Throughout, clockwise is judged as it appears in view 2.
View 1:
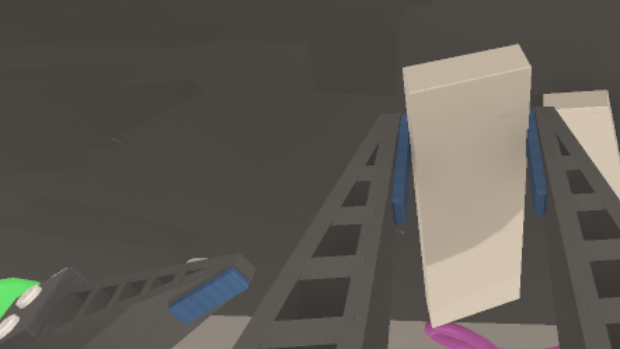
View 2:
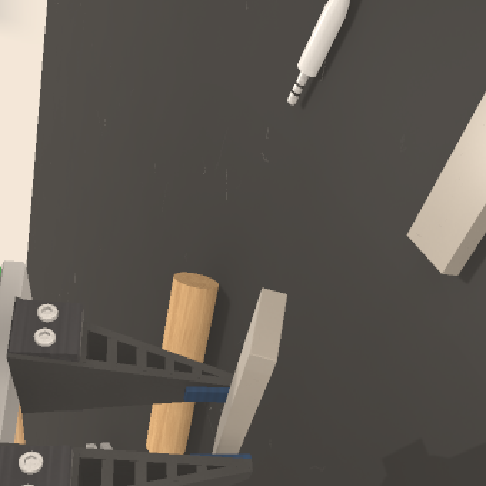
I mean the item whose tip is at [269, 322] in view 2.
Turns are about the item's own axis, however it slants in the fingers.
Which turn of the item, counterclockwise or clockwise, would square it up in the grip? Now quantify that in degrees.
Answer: Counterclockwise, 14 deg
